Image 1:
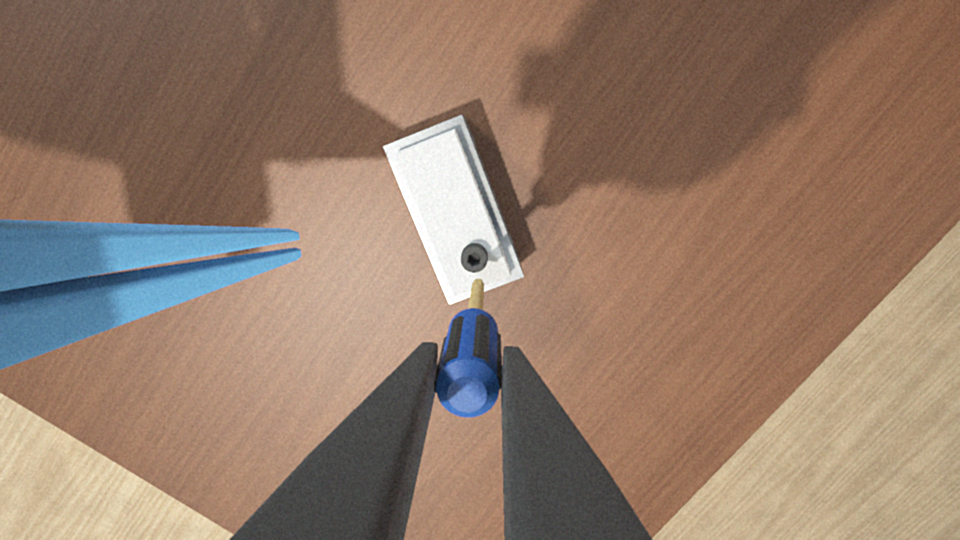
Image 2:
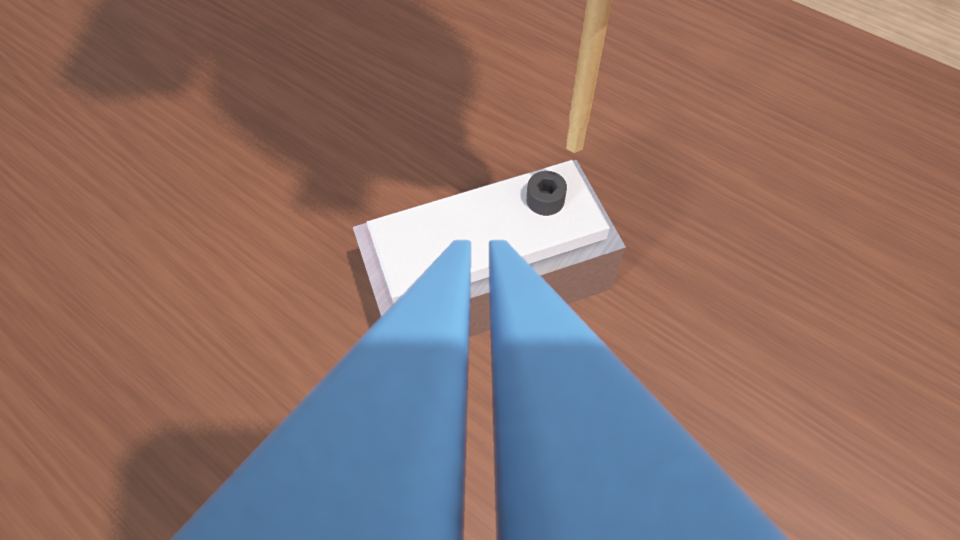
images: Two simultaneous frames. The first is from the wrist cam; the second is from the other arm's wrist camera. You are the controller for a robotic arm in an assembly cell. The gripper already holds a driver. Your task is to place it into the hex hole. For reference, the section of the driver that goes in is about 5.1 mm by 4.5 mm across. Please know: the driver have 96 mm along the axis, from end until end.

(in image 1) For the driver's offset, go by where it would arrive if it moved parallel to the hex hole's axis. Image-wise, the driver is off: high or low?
Low
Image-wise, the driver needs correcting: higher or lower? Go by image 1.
Higher
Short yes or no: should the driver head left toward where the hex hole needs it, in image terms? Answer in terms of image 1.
Yes
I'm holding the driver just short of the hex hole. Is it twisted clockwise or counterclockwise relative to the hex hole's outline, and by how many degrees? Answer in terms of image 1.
Clockwise, 24 degrees.
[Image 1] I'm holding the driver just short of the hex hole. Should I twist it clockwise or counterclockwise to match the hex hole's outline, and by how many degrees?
Counterclockwise, 24 degrees.
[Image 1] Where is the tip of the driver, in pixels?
(478, 283)
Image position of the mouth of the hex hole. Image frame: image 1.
(474, 259)
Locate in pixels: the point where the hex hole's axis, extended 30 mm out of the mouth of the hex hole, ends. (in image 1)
(471, 278)
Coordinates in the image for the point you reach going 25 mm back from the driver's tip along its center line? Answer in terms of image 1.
(476, 302)
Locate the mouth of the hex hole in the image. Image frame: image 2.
(547, 185)
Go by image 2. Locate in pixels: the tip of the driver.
(574, 146)
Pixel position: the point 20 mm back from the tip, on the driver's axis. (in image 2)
(583, 92)
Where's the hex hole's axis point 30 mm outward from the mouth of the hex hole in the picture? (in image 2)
(556, 112)
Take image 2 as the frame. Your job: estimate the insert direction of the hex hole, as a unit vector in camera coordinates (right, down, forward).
[0.01, 0.50, 0.86]
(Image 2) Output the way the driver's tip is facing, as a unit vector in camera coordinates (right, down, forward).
[0.01, 0.50, 0.87]
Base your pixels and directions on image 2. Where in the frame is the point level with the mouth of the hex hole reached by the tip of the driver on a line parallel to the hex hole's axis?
(568, 179)
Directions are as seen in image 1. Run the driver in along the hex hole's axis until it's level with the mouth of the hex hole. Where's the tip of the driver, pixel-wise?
(479, 274)
